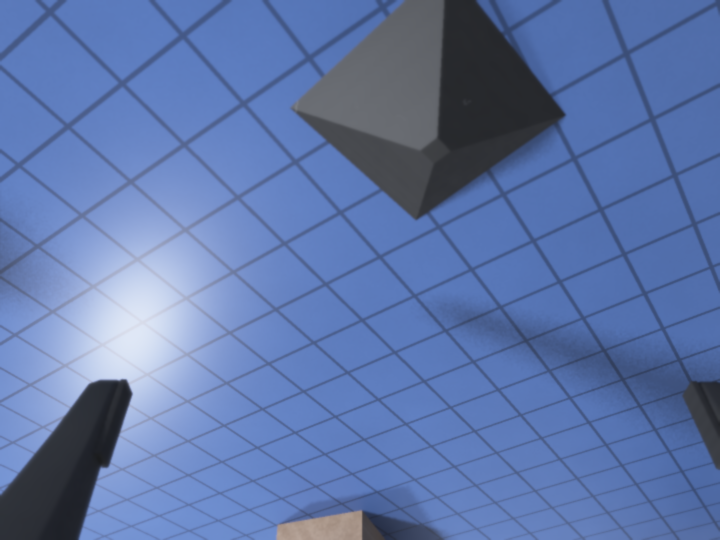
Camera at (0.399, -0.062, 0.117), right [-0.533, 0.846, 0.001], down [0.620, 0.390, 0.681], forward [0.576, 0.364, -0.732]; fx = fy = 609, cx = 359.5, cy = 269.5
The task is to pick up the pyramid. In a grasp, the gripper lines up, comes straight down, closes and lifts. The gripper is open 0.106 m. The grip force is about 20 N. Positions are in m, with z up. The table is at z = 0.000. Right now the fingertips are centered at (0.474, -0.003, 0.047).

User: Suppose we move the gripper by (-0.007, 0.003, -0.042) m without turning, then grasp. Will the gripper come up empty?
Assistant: Yes

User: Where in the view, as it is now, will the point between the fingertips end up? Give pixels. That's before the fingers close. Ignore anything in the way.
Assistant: (426, 231)

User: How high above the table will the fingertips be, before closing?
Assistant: 0.005 m
